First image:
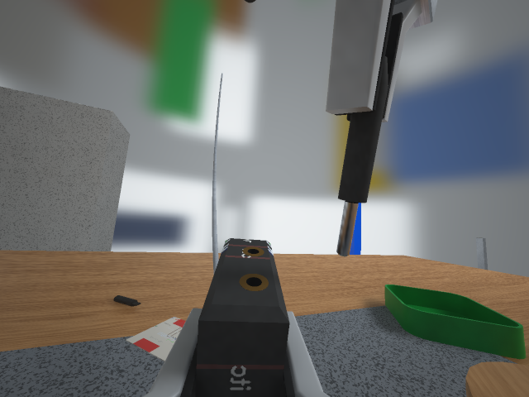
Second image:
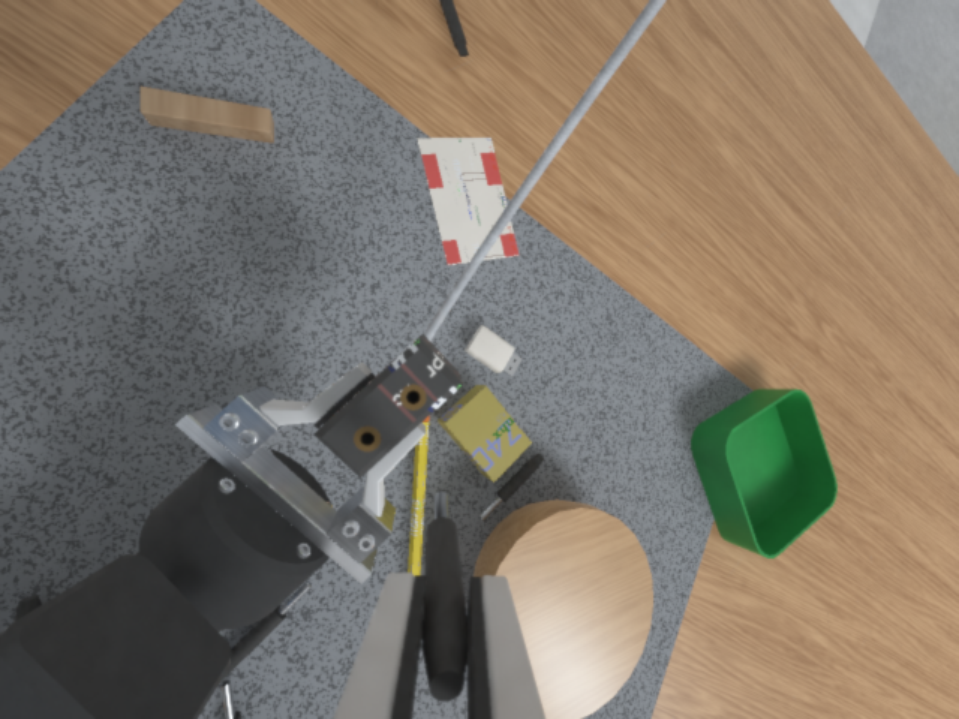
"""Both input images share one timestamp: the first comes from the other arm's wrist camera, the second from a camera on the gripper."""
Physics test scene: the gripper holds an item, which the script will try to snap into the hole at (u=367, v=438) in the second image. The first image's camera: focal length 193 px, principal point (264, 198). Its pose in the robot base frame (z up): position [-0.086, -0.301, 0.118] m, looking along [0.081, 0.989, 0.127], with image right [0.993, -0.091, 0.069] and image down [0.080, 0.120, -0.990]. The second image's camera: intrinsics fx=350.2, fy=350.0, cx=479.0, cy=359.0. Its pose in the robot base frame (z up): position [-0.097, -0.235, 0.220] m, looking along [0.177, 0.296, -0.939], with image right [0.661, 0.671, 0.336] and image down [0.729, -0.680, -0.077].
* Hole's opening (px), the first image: (254, 281)
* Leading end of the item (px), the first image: (342, 254)
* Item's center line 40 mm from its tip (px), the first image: (364, 125)
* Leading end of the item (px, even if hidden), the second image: (440, 496)
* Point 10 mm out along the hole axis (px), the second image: (360, 450)
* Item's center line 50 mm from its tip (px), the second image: (445, 644)
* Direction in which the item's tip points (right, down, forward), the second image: [-0.12, -0.13, 0.98]
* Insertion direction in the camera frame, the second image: [-0.12, -0.13, 0.98]
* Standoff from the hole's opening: 7 mm
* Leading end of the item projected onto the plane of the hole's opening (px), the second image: (440, 485)
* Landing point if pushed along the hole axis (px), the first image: (338, 275)
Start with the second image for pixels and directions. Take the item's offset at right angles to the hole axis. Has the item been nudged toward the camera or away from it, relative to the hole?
Away from it
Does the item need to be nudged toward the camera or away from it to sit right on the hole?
Toward it
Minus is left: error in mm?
26 mm
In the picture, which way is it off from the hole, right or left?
right
